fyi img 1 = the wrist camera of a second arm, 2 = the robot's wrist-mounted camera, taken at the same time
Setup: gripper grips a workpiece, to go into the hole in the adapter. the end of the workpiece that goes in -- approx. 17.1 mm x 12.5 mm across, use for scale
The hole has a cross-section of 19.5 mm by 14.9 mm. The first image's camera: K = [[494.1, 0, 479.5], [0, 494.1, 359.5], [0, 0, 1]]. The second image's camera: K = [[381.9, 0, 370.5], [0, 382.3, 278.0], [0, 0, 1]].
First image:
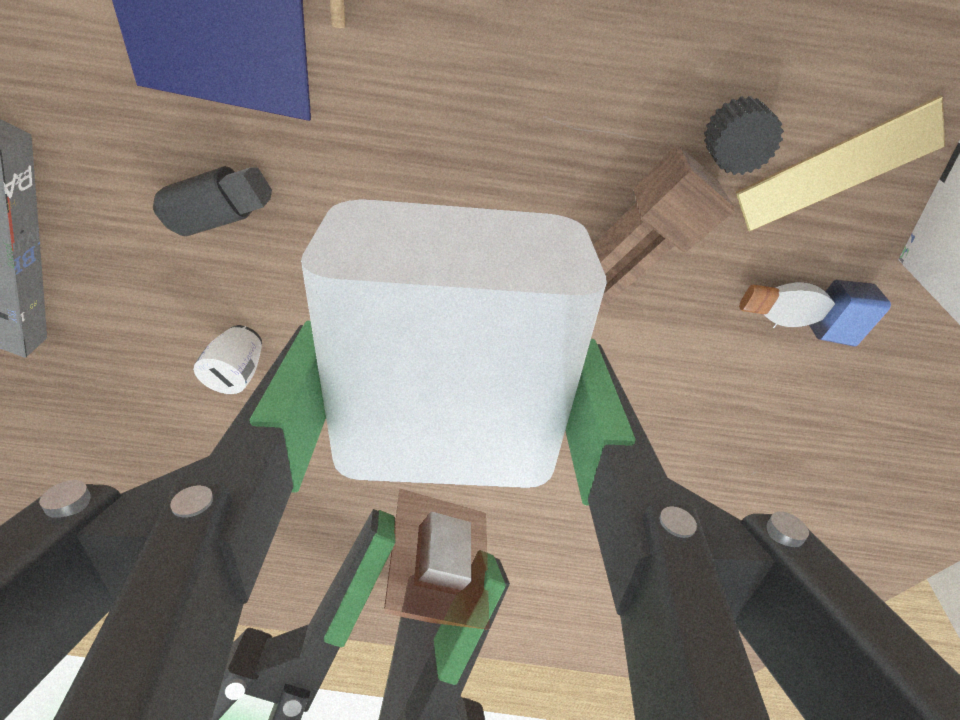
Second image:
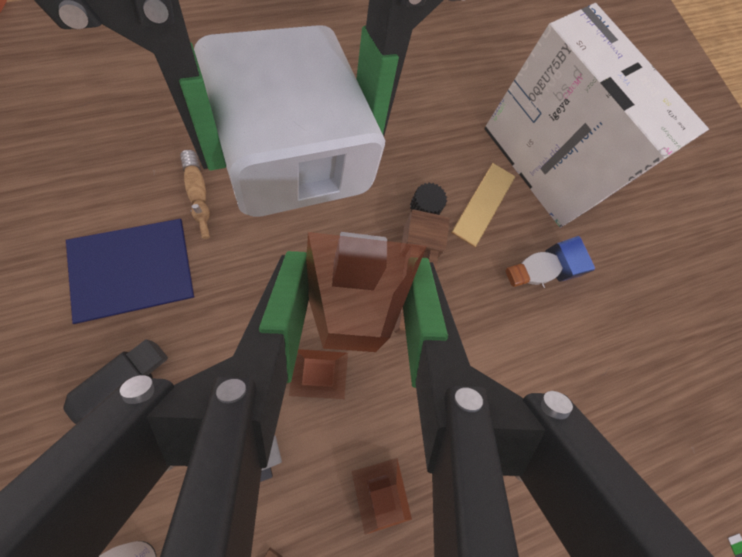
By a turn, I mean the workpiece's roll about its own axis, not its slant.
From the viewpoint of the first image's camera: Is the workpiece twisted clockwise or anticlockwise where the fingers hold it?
Anticlockwise

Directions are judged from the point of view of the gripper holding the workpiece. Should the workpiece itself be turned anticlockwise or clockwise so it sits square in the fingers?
Anticlockwise

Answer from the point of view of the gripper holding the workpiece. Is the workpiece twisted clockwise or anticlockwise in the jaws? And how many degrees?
Clockwise, 8°

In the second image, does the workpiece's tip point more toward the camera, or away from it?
Away
